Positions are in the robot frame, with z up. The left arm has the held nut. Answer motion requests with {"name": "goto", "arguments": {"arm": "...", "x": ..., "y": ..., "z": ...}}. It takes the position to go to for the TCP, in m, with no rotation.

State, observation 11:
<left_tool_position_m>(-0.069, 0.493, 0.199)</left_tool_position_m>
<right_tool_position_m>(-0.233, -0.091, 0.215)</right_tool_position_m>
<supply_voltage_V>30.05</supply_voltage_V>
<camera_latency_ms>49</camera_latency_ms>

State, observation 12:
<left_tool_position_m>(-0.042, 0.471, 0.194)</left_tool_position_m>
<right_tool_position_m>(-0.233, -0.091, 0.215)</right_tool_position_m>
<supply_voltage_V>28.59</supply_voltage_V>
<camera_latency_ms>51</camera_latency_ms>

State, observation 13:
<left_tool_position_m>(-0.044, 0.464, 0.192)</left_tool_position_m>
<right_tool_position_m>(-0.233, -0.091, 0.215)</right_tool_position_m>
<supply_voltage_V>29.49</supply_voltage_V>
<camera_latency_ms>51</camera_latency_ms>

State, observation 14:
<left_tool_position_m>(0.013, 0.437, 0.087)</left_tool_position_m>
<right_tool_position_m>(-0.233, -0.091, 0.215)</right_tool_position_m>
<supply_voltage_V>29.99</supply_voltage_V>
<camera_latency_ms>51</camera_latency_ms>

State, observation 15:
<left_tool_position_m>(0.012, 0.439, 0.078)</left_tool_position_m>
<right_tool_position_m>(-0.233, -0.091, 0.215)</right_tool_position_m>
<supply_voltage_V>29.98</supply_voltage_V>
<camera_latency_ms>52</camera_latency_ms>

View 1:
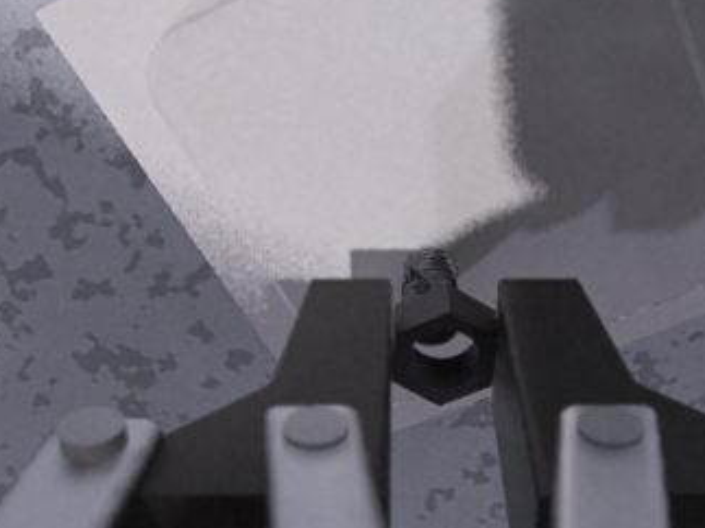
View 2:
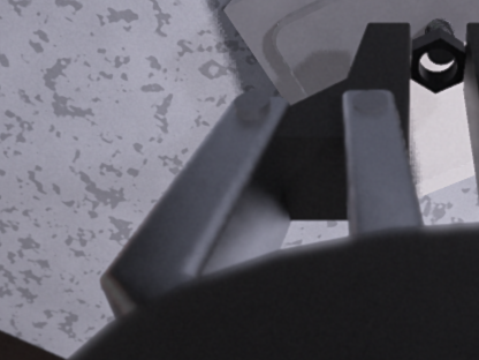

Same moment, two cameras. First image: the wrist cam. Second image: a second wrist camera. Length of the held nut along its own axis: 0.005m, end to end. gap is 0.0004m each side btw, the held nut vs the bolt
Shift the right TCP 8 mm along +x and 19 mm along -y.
{"name": "goto", "arguments": {"arm": "right", "x": -0.225, "y": -0.110, "z": 0.215}}

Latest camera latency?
52 ms
